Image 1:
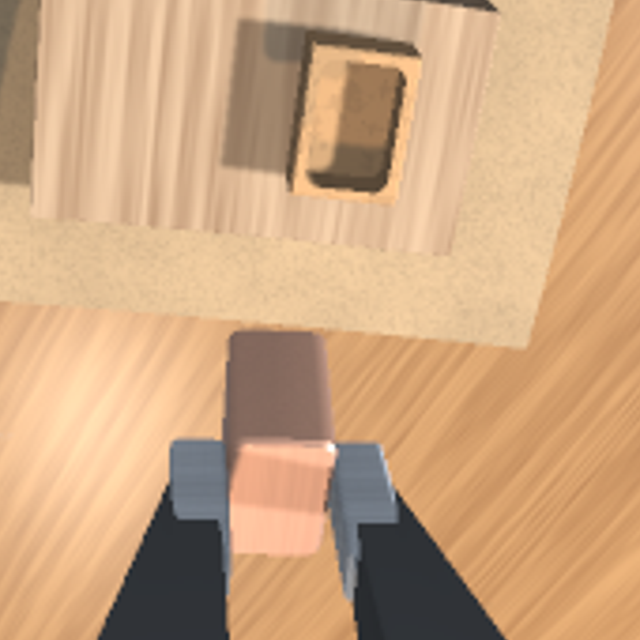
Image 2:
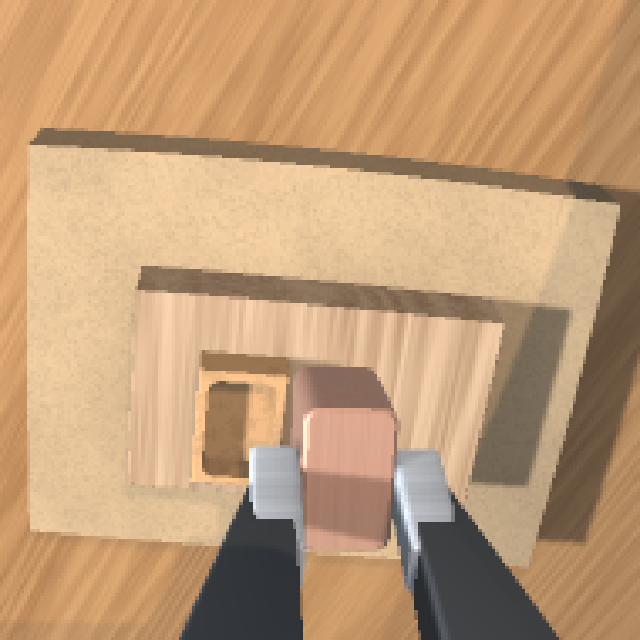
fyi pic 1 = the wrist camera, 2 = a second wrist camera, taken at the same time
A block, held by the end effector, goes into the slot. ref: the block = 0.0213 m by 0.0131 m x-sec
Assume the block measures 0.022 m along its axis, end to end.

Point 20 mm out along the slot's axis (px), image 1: (373, 173)
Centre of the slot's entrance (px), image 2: (239, 431)

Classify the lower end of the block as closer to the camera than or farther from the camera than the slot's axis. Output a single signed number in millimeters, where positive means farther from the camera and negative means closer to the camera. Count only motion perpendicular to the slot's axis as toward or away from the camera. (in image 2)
-22.5

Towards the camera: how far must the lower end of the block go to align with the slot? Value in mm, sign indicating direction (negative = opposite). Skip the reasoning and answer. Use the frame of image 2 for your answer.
-22.5
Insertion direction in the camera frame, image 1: [0.01, -0.58, 0.82]
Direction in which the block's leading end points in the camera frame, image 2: [-0.02, -0.35, 0.93]
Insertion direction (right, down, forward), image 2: [0.00, -0.51, 0.86]
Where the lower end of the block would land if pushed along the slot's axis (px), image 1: (255, 256)
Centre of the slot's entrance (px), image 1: (355, 127)
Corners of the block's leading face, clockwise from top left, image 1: (233, 329), (322, 333), (307, 440), (225, 437)
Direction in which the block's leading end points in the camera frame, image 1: [0.04, -0.71, 0.70]

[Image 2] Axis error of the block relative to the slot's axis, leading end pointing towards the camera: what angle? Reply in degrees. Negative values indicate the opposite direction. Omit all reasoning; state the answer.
-9.9

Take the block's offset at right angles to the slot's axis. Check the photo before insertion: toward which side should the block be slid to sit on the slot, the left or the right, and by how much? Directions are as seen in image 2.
The left, 16.7 mm
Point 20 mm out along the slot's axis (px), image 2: (238, 483)
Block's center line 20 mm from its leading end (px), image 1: (276, 493)
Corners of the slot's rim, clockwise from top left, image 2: (208, 379), (278, 385), (267, 480), (201, 475)

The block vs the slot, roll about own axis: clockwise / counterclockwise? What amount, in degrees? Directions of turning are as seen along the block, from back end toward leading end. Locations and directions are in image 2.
Counterclockwise, 4.1°

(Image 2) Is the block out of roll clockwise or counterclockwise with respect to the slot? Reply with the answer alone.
Counterclockwise
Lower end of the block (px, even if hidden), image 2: (333, 431)
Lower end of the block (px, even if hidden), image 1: (272, 387)
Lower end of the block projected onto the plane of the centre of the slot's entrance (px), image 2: (318, 325)
